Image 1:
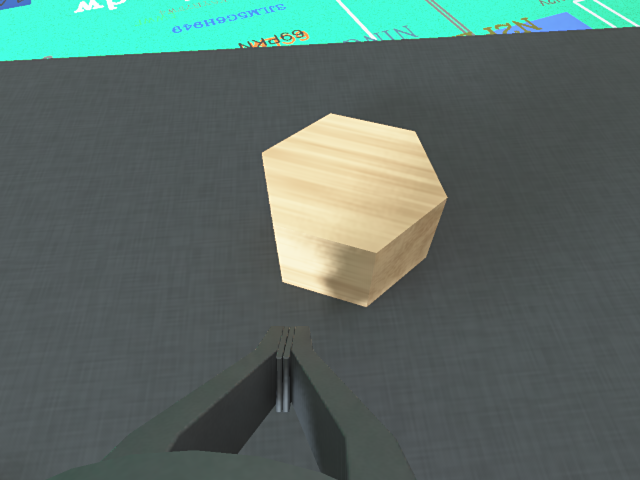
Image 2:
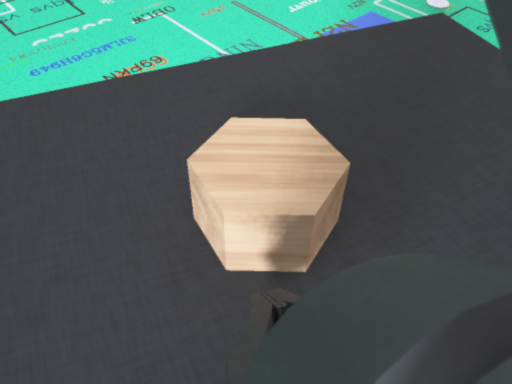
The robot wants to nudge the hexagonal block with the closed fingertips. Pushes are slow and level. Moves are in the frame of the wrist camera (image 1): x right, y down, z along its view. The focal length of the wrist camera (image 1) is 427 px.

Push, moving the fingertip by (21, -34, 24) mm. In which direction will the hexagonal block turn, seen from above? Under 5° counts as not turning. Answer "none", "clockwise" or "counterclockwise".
counterclockwise

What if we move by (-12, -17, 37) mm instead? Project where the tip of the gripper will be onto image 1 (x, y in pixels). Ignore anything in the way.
(267, 284)

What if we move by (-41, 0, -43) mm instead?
(96, 397)

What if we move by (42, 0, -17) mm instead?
(433, 364)

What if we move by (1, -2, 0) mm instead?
(293, 342)

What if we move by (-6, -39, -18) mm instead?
(265, 227)

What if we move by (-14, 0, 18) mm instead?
(254, 336)
